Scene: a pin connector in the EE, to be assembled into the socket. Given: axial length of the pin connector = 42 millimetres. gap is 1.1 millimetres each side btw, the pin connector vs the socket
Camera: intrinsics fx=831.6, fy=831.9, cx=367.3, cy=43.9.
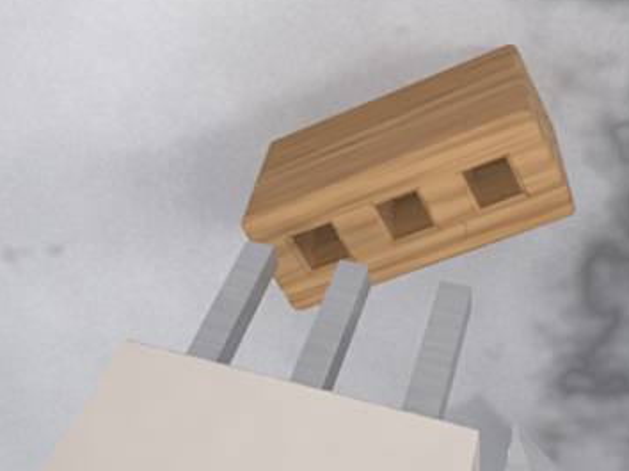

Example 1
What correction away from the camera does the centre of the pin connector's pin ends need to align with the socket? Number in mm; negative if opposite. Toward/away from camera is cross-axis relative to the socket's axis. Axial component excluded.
-2
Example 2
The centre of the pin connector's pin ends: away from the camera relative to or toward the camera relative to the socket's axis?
away
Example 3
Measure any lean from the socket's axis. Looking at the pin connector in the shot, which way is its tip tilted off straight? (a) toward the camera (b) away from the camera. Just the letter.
a
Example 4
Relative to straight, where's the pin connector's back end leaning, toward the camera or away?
It's leaning away from the camera.
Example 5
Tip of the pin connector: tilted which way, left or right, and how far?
12.5° to the right
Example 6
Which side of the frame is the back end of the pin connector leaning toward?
Left
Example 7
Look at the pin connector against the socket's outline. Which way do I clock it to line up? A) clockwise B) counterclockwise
B
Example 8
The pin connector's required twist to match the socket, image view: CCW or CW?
CCW
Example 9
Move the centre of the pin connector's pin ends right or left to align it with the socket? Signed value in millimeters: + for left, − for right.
-5
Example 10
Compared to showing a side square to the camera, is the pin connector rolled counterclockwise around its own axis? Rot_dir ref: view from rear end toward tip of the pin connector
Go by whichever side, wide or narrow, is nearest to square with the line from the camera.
yes
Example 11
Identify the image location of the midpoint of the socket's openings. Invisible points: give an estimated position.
(404, 219)
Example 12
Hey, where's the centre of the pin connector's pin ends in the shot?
(355, 272)
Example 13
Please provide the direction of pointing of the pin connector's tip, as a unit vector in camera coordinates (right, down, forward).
[0.31, -0.59, 0.75]
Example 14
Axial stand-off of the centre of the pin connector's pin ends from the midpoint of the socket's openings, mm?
9 mm
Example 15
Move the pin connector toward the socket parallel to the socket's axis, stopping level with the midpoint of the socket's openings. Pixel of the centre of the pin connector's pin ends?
(362, 227)
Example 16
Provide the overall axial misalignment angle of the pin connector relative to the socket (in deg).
20.3°
